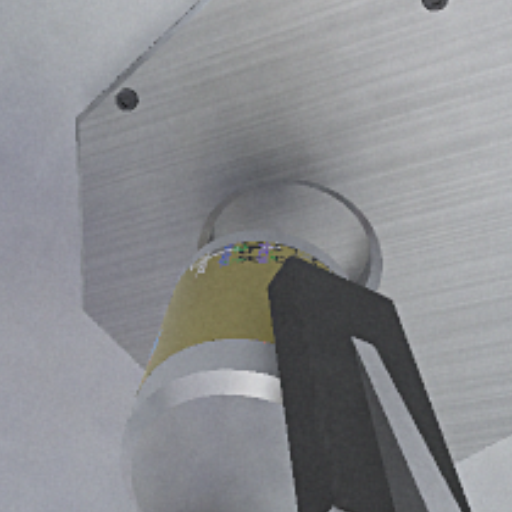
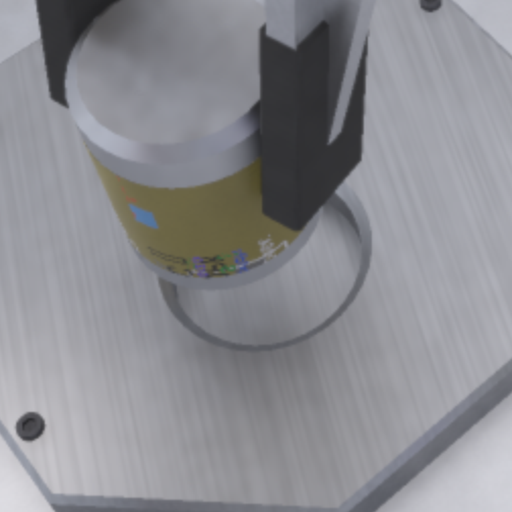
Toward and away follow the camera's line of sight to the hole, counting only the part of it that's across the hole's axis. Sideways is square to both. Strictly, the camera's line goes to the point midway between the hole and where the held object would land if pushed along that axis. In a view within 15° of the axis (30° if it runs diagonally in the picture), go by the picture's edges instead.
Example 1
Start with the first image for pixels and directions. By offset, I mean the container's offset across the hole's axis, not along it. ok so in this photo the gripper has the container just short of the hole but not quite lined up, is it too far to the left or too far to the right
too far to the left
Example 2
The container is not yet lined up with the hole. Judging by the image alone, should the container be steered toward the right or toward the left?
Toward the right
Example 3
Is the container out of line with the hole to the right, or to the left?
left
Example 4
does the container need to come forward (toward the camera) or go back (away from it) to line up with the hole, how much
back, 3.0 mm
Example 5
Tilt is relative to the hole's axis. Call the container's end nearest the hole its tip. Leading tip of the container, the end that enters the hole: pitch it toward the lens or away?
Toward the lens
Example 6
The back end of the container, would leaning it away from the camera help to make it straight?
Yes
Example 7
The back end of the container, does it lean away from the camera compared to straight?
No
